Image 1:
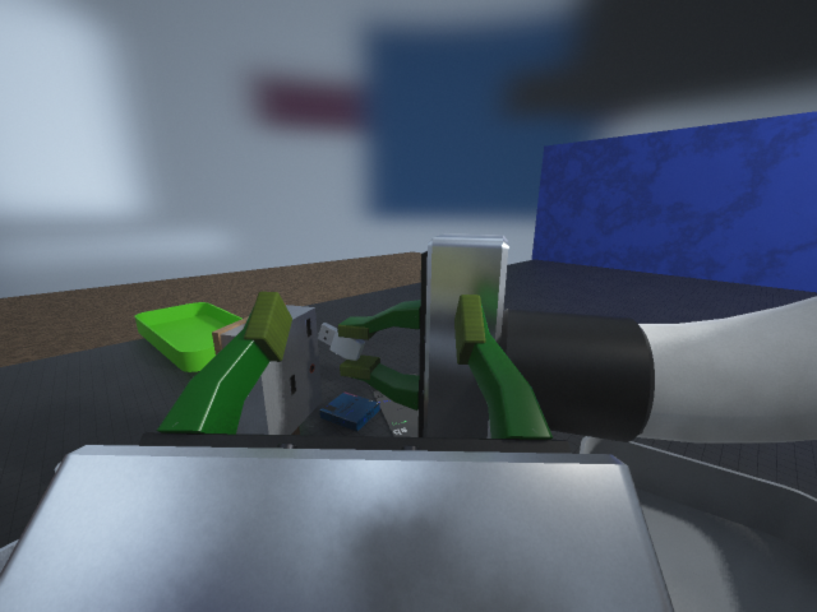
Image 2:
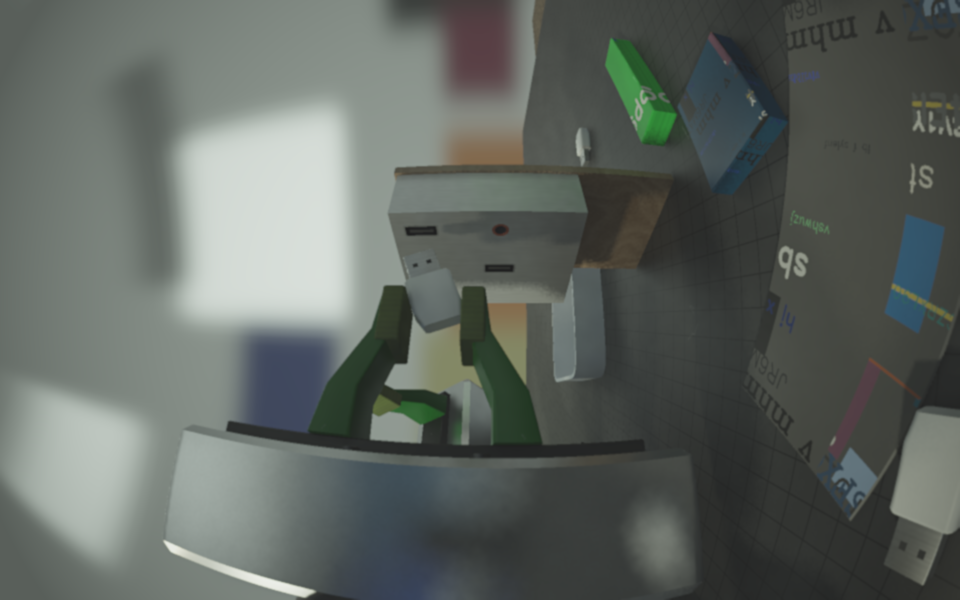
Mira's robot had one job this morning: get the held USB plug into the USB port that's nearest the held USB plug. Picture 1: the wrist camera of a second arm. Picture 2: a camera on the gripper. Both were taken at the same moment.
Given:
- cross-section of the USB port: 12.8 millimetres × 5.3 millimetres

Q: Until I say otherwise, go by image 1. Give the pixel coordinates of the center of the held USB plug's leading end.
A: [320, 330]
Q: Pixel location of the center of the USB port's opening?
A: [308, 327]
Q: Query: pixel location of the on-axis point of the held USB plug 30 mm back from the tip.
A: [358, 350]
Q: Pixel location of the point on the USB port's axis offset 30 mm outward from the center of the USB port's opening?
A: [348, 331]
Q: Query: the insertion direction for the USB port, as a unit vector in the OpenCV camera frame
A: [-0.97, -0.08, 0.24]
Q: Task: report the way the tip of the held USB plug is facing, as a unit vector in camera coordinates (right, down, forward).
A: [-0.88, -0.43, 0.18]
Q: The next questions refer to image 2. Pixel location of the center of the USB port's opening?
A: [421, 230]
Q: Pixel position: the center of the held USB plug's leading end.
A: [418, 255]
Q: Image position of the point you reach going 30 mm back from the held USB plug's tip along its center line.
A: [442, 320]
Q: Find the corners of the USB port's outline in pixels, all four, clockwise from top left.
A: [404, 226], [436, 225], [437, 235], [406, 235]
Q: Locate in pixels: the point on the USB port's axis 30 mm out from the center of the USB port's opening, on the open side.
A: [412, 292]
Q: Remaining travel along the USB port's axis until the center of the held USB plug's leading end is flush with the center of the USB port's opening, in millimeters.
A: 10.8 mm
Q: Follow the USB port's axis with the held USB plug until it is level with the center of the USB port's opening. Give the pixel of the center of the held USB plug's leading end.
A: [421, 235]
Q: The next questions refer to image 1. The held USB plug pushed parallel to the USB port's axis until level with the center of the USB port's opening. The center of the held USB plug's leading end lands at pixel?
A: [306, 328]
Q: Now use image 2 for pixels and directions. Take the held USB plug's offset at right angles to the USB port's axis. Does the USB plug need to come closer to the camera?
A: Yes.
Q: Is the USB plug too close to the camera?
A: No.
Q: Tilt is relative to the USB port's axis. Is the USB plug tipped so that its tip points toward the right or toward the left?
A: Its tip points toward the left.
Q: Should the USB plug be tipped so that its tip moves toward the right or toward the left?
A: Its tip should move toward the right.
